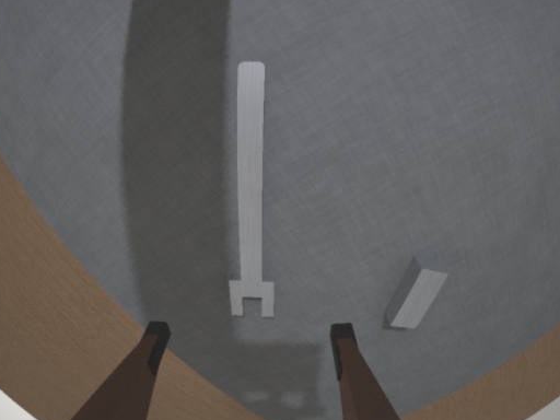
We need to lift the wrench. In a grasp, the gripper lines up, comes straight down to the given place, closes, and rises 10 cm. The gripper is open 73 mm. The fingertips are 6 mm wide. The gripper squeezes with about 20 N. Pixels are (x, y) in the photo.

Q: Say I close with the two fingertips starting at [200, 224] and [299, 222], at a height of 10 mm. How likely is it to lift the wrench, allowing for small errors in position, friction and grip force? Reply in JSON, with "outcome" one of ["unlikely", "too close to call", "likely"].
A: {"outcome": "too close to call"}
